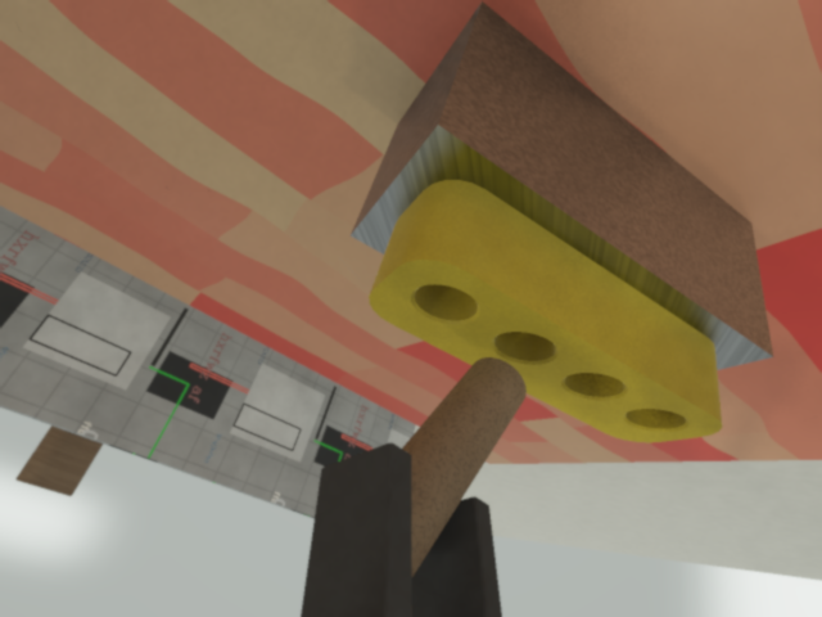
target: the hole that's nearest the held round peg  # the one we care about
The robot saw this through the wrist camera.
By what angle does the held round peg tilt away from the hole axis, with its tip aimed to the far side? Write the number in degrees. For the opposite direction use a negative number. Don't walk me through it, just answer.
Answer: 26
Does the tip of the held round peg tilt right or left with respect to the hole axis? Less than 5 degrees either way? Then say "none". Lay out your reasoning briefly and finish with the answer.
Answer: Tip at (497, 383)
30 mm back along its center line: (443, 455)
If it were straight, that would be at (477, 495)
The difference has a component of 37.3 px left
At about 4.28 px/mm, that's 37.3 / 4.28 = 8.7 mm
Its tail end leans asin(8.7 / 30) = 17° that way, so its tip points right
Answer: Right
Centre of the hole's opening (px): (524, 349)
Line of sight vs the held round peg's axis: 43 degrees
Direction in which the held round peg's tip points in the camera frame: [0.54, -0.44, 0.72]
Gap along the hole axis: 11.9 mm
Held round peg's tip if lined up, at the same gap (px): (518, 386)
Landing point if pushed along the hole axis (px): (503, 346)
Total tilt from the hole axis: 31 degrees
